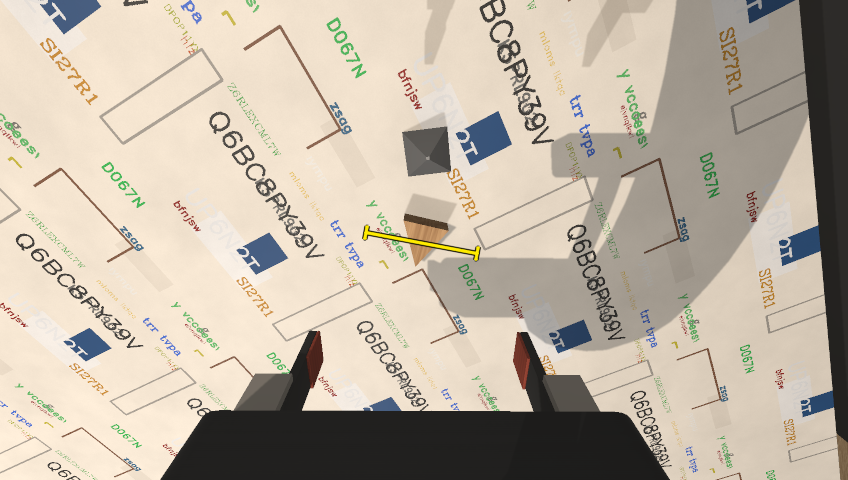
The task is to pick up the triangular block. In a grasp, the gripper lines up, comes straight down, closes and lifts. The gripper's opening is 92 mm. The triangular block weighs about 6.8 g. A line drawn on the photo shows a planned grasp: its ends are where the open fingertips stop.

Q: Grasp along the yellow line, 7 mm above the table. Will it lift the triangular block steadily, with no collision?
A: Yes
